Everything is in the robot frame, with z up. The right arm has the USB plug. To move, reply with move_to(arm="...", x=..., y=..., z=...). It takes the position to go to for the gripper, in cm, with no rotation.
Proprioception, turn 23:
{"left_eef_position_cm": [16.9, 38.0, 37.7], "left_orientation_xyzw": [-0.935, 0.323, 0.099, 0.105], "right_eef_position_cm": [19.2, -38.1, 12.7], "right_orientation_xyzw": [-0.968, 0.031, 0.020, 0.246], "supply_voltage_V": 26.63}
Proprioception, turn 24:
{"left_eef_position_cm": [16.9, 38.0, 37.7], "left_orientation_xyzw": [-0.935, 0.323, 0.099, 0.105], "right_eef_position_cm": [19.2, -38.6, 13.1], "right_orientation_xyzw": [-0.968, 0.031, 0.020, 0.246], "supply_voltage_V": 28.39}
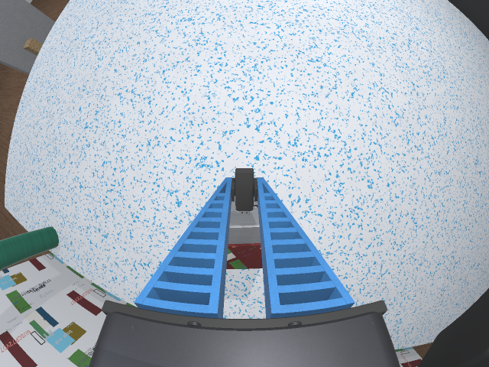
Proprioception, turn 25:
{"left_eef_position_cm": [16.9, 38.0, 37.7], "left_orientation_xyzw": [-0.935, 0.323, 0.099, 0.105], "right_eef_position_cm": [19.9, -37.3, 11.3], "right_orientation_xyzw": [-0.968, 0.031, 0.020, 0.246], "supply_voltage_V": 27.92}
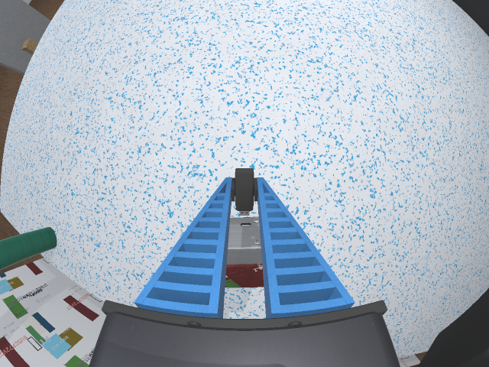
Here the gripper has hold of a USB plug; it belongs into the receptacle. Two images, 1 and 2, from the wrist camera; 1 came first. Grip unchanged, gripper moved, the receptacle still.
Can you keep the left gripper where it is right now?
move_to(arm="left", x=16.9, y=38.0, z=37.7)
